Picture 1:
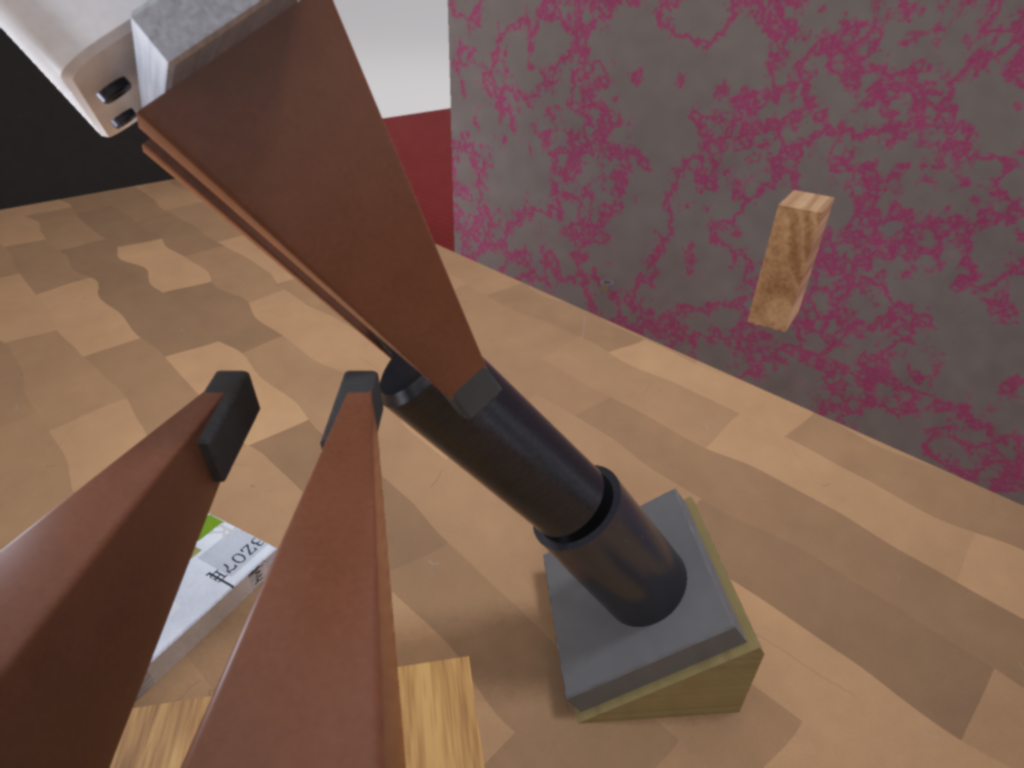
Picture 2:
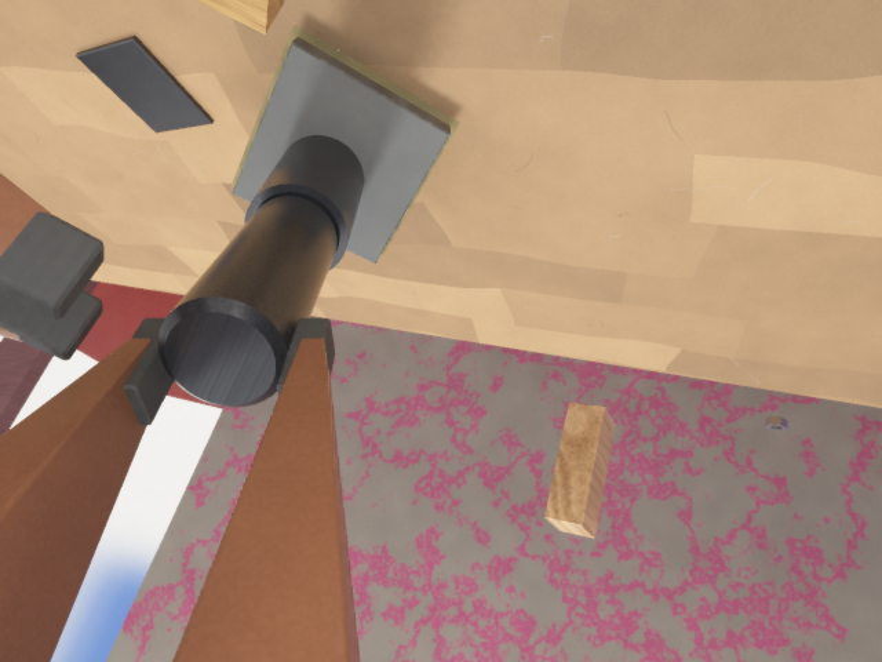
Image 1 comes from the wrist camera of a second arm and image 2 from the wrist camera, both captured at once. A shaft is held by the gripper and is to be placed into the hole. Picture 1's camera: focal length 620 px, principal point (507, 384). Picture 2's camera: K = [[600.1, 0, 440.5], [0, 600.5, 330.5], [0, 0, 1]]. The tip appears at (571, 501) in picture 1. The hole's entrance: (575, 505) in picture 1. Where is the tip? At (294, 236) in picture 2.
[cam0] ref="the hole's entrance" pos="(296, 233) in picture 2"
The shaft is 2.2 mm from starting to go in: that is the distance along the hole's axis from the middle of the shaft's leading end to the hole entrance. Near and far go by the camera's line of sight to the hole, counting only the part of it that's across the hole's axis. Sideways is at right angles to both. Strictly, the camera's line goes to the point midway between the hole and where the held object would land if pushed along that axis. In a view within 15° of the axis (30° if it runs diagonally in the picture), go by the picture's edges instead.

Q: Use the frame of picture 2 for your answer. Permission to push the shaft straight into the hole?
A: No. Tilt the shaft's rear end 2° right and 5° farther from the camera, pivoting on its tip. Then slide it straight in.
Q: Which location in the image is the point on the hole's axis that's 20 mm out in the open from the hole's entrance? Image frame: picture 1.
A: (538, 464)
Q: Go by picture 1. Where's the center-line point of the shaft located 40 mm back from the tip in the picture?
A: (482, 422)
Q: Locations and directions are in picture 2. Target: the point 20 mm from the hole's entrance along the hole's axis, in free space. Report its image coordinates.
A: (281, 266)
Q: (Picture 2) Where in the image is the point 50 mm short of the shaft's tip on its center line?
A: (244, 320)
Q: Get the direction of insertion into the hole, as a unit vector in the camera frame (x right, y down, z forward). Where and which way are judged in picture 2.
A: [0.00, -0.56, 0.83]
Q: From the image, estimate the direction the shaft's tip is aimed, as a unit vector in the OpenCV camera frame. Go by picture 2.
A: [0.00, -0.49, 0.87]
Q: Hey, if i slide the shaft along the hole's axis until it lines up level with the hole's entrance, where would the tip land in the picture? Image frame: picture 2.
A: (296, 233)
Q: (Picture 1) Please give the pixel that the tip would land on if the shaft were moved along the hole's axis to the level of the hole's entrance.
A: (575, 505)
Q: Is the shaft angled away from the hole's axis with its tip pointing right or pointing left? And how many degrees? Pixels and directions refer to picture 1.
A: right, 5°
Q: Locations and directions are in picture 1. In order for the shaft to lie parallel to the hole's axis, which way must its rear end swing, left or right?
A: right
